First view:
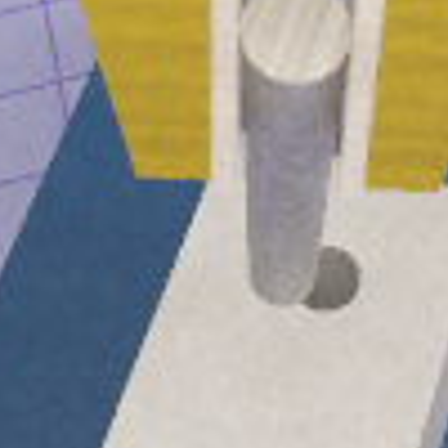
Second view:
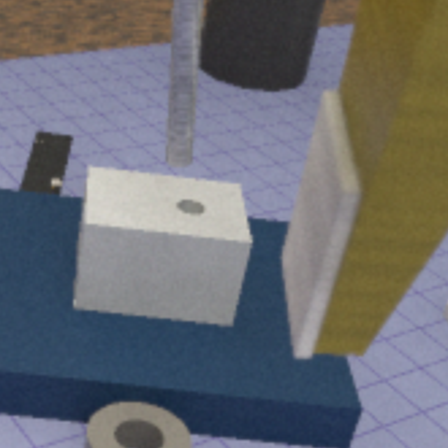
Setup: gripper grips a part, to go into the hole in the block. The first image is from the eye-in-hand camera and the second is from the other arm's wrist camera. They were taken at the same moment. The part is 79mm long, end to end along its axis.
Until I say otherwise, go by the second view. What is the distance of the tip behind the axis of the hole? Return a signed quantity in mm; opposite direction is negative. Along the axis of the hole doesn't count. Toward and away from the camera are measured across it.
2
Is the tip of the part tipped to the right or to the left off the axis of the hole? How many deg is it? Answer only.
Right, 6°
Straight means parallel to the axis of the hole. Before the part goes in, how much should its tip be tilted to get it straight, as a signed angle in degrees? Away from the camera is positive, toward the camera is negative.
-10°
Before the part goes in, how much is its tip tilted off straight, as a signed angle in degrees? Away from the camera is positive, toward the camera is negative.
+10°
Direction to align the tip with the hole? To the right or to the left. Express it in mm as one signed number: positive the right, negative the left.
7
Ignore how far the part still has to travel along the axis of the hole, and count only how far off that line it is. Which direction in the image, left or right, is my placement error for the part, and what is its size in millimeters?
Left, 7 mm
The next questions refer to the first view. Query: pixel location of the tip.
(282, 273)
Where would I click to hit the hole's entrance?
(325, 278)
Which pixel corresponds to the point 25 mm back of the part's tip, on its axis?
(285, 220)
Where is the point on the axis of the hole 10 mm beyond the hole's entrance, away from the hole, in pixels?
(320, 248)
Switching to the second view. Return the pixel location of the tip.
(178, 160)
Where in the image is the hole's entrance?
(191, 207)
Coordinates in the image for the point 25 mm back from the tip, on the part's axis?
(183, 90)
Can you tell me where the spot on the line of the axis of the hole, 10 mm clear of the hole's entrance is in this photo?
(196, 179)
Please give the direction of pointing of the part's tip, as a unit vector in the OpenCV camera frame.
[0.00, 0.75, 0.66]
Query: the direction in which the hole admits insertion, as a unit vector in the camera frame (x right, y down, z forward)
[-0.12, 0.83, 0.54]
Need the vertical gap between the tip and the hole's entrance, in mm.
15 mm
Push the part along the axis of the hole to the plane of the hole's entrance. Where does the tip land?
(171, 200)
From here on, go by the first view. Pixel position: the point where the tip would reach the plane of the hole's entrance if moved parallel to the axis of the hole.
(292, 316)
